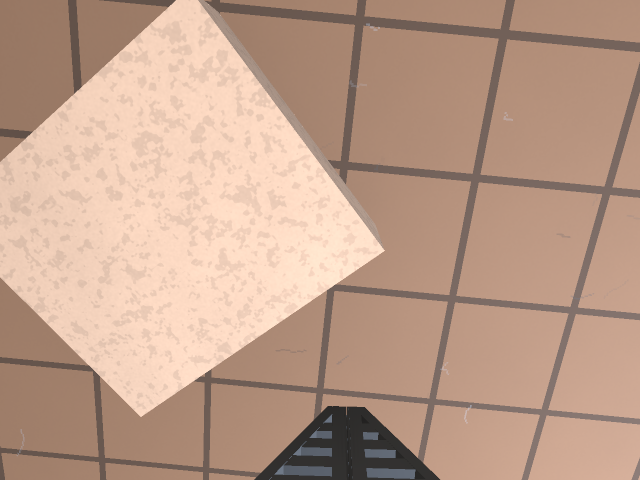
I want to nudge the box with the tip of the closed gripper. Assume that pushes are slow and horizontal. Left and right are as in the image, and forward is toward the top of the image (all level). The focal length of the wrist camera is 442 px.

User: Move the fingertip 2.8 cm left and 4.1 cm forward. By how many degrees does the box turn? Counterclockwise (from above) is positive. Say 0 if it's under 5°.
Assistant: 0

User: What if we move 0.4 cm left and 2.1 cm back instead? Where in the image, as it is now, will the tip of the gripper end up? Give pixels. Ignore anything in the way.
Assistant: (330, 473)

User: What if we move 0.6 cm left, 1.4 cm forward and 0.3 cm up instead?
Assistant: (325, 381)
